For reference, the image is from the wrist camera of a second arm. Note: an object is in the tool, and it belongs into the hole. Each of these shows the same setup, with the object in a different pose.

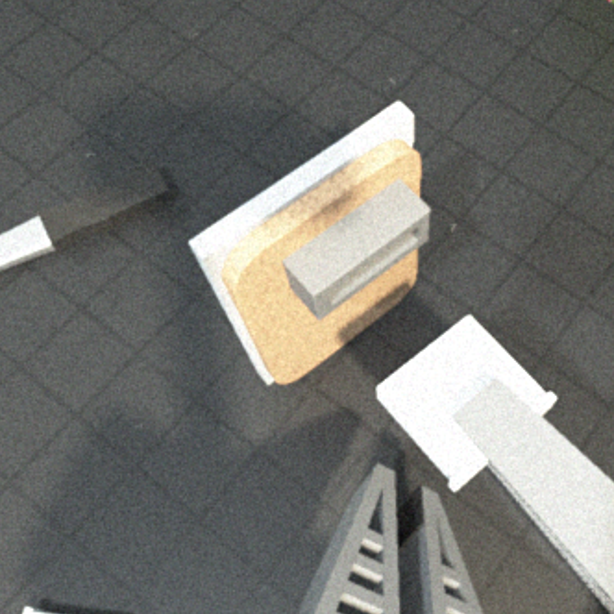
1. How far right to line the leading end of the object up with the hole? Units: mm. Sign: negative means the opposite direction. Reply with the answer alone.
6.1
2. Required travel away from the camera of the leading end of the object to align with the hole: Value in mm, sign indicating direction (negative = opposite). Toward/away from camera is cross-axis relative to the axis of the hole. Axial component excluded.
4.6
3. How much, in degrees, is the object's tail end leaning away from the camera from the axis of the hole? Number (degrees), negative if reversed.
0
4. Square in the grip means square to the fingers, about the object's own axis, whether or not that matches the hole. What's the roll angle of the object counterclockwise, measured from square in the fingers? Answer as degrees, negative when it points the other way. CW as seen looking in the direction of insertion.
-12
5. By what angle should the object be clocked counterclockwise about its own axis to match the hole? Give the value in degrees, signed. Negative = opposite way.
2

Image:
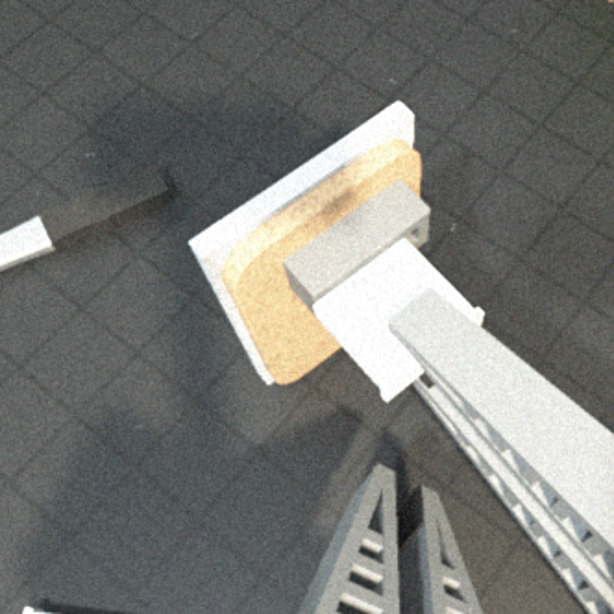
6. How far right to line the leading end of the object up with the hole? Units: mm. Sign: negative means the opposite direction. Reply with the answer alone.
4.3
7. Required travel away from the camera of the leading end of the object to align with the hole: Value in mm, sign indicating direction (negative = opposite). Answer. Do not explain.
2.6
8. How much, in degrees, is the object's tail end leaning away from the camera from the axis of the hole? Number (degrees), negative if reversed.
0
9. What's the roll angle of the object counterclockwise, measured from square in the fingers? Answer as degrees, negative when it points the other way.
0
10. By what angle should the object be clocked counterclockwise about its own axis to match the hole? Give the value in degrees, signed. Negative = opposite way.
0

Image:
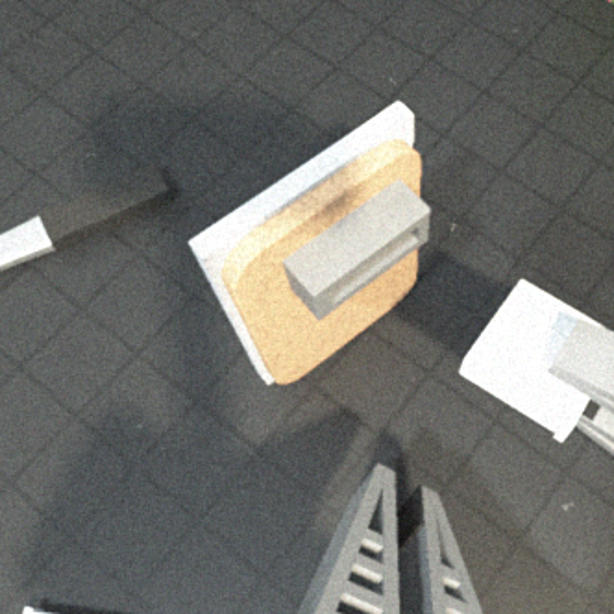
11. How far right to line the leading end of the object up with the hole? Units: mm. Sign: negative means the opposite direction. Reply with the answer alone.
-10.4
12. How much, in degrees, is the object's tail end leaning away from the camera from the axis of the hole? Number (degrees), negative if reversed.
6
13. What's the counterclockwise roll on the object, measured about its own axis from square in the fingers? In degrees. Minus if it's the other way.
-11
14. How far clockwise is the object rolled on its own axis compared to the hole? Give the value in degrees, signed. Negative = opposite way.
11

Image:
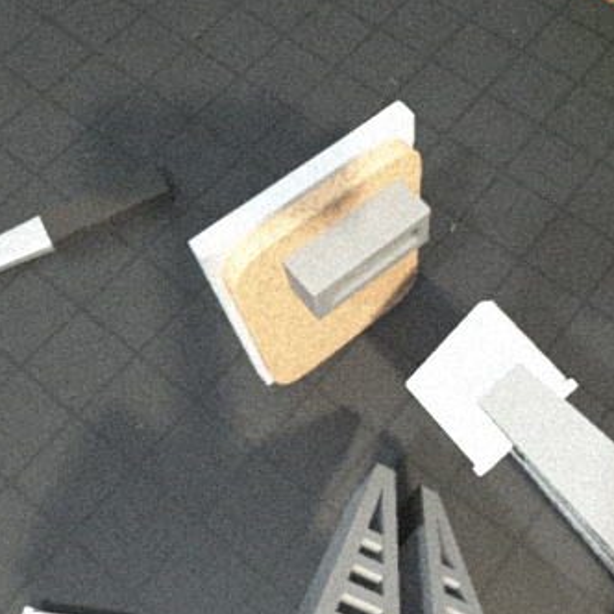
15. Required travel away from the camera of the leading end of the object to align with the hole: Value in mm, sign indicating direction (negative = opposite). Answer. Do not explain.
0.3
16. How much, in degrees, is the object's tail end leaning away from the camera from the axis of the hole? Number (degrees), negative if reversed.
2
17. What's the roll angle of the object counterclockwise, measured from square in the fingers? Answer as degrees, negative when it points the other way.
28
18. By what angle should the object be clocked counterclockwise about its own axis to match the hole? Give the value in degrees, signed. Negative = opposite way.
-40

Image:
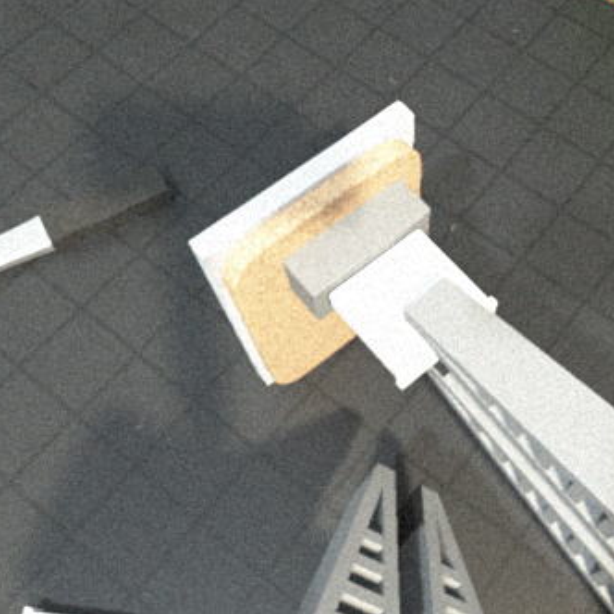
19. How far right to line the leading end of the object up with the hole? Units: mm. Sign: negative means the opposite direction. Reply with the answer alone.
0.0
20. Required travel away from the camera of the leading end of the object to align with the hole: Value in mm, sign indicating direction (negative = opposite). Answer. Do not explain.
0.0
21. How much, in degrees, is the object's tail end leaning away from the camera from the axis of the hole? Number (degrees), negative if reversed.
0
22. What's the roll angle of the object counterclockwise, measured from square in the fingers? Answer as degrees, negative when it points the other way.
0
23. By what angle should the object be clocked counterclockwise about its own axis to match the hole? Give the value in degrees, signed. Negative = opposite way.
0

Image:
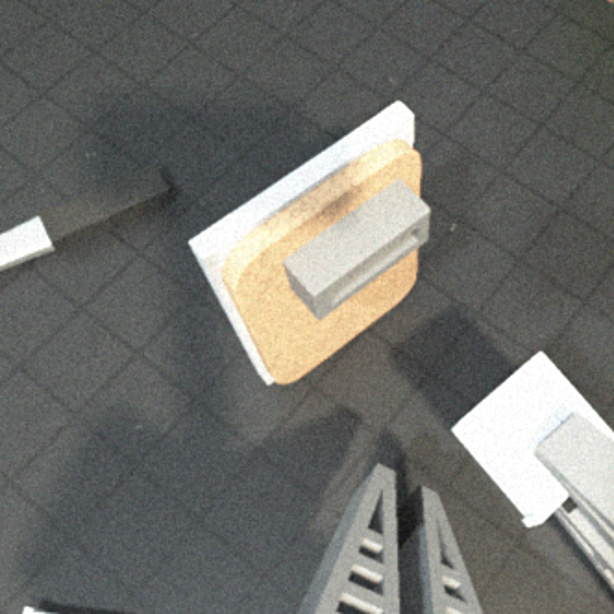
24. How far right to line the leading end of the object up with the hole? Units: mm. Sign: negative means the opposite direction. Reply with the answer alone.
-1.0
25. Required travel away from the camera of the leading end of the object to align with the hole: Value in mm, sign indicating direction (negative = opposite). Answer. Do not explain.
-2.1
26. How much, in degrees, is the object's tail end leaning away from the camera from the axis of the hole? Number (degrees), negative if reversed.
10
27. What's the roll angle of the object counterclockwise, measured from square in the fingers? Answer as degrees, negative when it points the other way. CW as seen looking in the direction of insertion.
-10
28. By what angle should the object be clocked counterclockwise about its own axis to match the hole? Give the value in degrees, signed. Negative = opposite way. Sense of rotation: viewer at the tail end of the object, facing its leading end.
10

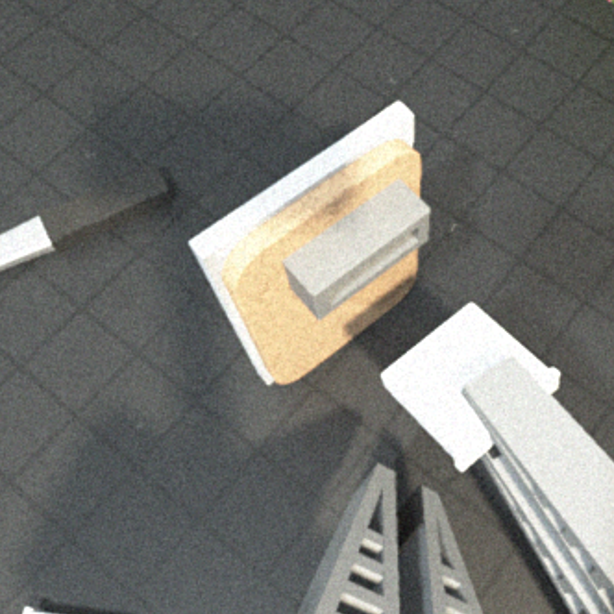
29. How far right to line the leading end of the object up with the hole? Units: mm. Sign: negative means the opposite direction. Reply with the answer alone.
3.4
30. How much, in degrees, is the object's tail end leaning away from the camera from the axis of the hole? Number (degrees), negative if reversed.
-10
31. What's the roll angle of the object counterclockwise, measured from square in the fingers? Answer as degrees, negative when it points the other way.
0
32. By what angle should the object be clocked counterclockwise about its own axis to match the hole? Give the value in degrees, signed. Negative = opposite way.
0

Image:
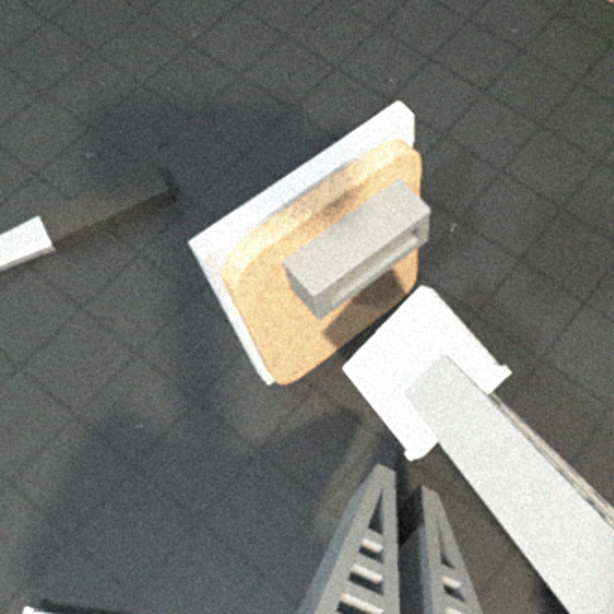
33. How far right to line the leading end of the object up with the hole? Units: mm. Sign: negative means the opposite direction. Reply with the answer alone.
8.1
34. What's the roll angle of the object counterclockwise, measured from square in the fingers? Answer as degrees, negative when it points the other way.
11
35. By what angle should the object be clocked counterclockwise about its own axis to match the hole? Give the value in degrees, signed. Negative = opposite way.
-32
